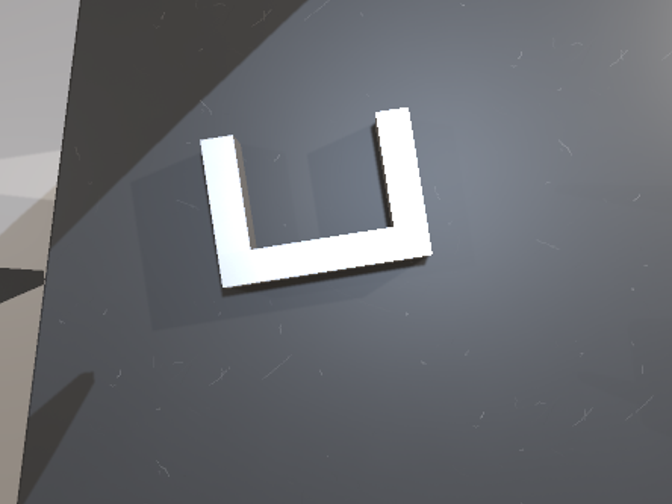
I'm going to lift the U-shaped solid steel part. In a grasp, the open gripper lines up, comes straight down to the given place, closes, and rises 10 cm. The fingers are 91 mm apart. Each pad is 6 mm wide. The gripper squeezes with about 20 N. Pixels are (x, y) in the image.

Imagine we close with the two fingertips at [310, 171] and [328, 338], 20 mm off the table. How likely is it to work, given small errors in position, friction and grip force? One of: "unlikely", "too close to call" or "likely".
too close to call
